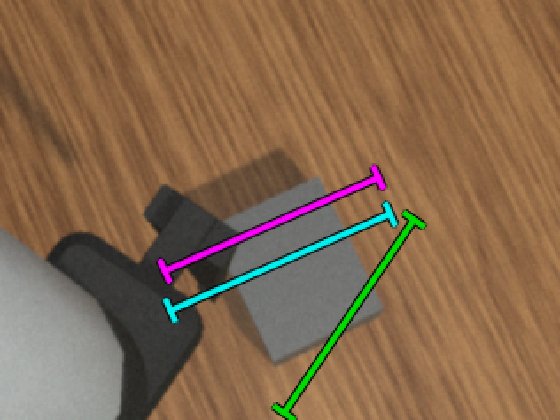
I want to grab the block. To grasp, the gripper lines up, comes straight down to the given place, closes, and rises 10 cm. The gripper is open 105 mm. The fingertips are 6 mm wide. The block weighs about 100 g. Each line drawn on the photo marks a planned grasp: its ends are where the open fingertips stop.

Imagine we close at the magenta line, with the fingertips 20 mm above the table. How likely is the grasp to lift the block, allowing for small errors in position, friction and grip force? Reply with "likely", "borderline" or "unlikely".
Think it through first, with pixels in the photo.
Open fingertips: (164, 271) and (378, 177)
Way in: clear.
The fingers overlap it by 12 mm from their tips.
Width at the pads: 53 mm
Once gripped, the pads press on it head-on.
Weight: about 100 g
Center of mass: (296, 273), 24 mm horizontally from the middle of where it's gripped
The pads can hold that.
Answer: likely
